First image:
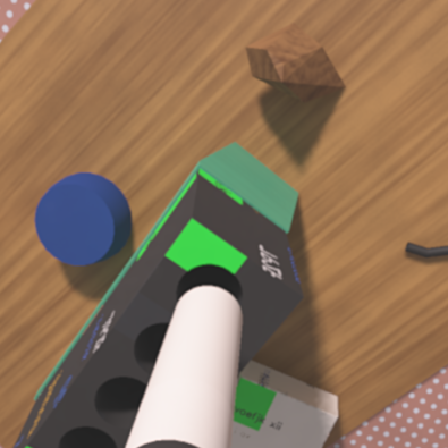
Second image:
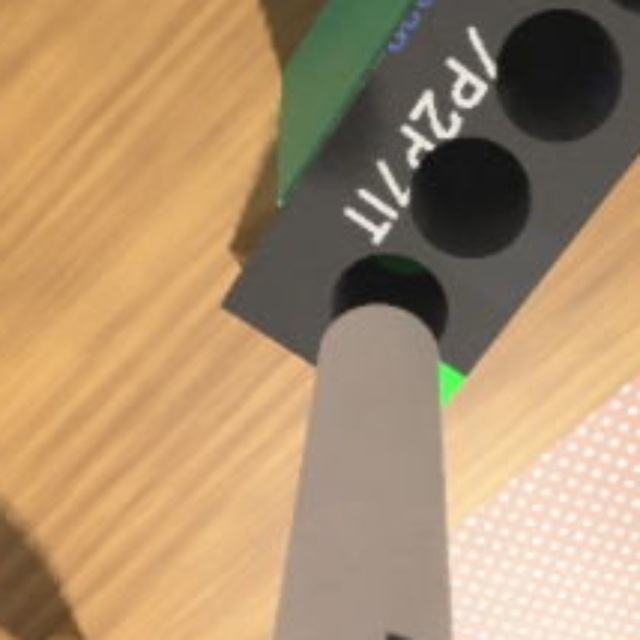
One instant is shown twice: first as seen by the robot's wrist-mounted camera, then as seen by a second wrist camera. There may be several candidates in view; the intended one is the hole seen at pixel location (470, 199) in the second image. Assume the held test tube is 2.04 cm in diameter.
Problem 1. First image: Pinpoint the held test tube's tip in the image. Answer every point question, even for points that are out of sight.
(208, 317)
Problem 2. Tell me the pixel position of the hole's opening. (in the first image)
(165, 351)
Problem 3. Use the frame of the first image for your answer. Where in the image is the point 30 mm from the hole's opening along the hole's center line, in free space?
(157, 397)
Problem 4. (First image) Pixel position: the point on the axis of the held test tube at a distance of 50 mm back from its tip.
(191, 396)
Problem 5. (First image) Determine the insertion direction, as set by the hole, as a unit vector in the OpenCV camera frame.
[-0.04, -0.46, 0.89]
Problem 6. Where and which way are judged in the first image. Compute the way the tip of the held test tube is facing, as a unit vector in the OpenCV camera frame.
[0.02, -0.41, 0.91]
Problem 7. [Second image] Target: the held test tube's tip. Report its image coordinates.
(379, 358)
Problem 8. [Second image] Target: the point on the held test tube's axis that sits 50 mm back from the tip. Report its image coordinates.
(370, 521)
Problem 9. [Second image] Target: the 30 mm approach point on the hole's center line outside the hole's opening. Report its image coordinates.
(467, 249)
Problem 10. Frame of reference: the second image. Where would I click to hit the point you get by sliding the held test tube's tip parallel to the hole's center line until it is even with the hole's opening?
(388, 317)
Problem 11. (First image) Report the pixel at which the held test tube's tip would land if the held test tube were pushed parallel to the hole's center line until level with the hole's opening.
(210, 291)
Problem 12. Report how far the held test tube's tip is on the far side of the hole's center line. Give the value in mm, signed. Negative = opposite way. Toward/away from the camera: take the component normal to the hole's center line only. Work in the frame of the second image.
24.6
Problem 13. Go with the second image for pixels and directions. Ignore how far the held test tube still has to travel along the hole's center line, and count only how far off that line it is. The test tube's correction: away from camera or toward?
Toward the camera.
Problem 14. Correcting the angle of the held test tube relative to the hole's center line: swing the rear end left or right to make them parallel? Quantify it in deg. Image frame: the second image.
Left, 4°
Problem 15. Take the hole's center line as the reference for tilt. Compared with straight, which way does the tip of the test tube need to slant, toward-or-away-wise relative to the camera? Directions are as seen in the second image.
Away from the camera
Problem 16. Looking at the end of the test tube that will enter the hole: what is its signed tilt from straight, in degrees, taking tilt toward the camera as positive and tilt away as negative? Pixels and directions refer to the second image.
3°
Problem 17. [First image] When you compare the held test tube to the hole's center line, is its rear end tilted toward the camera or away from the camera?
Toward
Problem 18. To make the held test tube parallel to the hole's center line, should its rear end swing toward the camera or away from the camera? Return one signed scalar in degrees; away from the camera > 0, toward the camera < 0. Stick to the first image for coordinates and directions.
3
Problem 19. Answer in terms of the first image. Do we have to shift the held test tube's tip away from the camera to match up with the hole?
Yes
